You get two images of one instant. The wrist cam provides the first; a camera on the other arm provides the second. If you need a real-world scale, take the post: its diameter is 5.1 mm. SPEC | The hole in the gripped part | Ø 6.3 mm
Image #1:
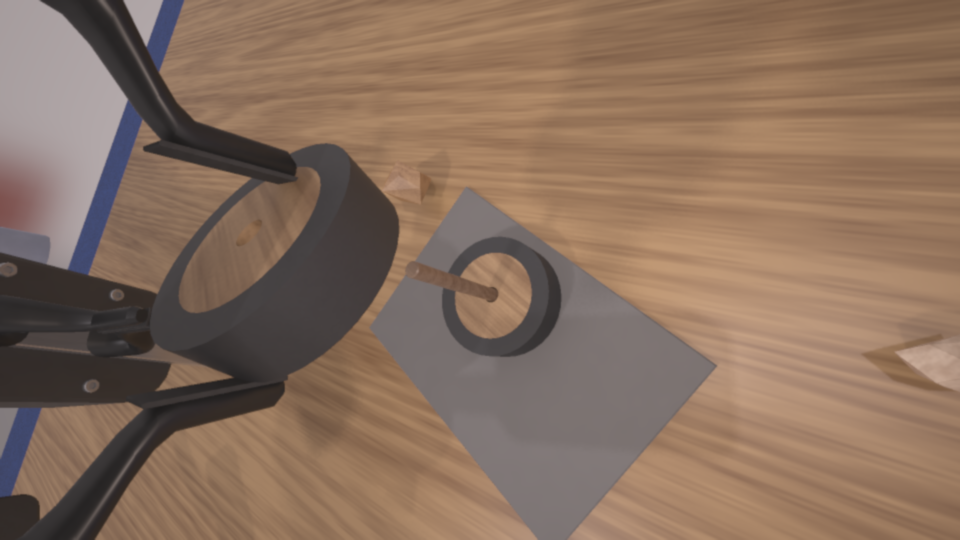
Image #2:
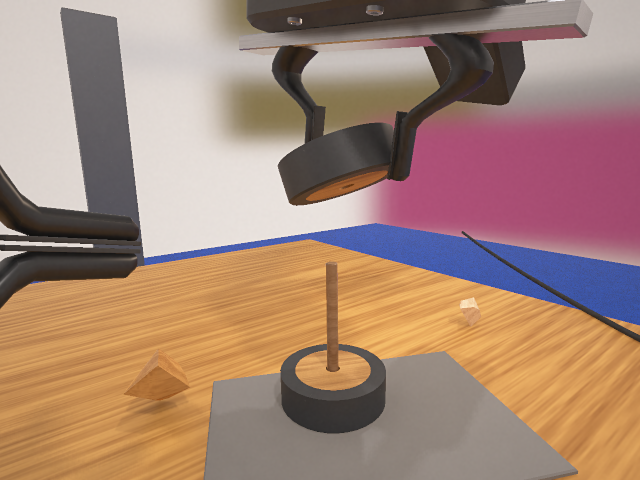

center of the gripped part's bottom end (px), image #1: (310, 276)
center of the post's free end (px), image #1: (411, 269)
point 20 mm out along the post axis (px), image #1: (359, 252)
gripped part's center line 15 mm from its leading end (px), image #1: (250, 233)
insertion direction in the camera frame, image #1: [0.49, 0.20, 0.85]
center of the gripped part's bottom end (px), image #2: (346, 186)
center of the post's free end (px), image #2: (331, 262)
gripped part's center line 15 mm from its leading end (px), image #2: (335, 150)
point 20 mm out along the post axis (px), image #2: (331, 216)
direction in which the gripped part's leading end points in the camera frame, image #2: [0.30, 0.95, -0.04]
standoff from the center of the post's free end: 32.5 mm
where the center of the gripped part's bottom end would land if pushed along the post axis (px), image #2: (347, 266)
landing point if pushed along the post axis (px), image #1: (407, 297)
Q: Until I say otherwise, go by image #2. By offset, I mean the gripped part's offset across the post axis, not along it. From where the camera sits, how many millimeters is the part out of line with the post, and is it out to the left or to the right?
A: 6.5 mm, to the right
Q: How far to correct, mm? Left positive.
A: 6.5 mm
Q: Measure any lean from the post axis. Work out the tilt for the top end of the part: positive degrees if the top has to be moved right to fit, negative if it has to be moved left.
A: +17°
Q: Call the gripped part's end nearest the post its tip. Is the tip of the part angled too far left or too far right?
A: Too far right
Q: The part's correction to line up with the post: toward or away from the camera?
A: Away
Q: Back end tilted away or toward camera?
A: away
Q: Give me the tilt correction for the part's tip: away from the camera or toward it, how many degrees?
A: Away from the camera, 13°
